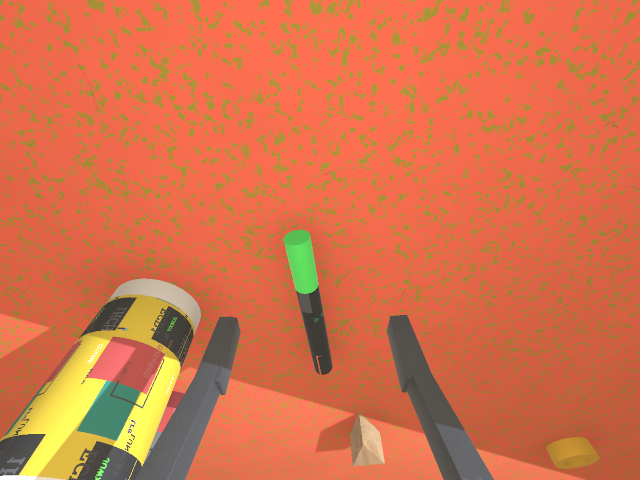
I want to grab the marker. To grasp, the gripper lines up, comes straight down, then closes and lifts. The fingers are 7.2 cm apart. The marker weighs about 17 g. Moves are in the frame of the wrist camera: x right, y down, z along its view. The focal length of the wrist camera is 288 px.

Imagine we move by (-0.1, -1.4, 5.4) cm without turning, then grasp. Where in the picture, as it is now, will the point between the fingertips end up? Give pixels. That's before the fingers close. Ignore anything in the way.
(314, 278)

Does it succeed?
Yes.
